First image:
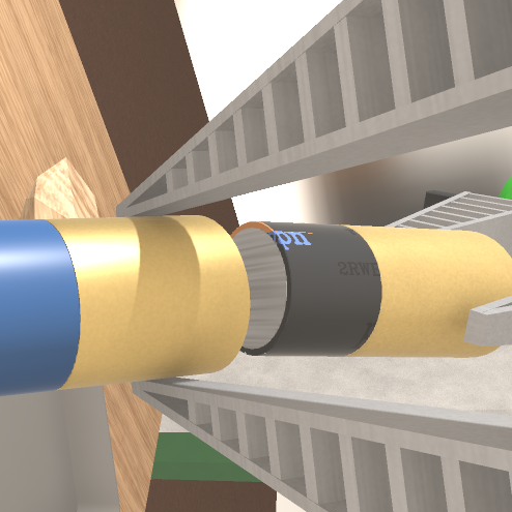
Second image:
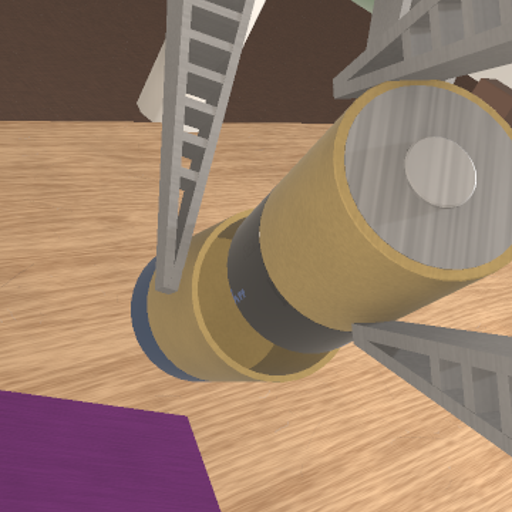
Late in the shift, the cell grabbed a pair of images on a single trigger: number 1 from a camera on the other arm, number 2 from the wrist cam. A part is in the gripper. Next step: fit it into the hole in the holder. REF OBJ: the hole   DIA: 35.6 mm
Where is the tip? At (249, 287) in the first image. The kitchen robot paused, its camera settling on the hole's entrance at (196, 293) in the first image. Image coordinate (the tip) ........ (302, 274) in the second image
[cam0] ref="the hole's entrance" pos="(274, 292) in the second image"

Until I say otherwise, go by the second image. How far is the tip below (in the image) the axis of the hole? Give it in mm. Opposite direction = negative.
-2.3
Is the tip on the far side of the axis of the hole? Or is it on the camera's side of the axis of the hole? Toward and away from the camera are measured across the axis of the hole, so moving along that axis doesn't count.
Far side
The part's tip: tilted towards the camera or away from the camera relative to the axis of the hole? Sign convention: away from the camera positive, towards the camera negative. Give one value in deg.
1
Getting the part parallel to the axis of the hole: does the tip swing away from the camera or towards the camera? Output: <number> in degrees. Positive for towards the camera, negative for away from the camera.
1
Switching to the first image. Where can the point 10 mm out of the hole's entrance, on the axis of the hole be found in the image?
(231, 291)
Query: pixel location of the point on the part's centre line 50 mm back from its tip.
(426, 292)
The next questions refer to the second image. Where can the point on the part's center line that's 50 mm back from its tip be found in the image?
(406, 196)
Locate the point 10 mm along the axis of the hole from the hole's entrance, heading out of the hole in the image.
(291, 288)
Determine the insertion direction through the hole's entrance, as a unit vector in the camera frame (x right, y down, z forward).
[-0.24, 0.27, 0.93]
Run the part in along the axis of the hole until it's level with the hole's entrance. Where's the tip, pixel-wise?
(279, 280)
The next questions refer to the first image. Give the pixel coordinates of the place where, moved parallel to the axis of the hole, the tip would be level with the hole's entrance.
(203, 291)
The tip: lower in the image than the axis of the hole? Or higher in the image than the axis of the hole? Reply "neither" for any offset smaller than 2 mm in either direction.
neither
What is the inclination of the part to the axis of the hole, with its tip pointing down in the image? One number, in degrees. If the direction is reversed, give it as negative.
-5
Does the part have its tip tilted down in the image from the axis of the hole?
No
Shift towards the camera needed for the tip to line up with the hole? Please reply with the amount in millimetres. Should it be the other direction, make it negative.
-3.0
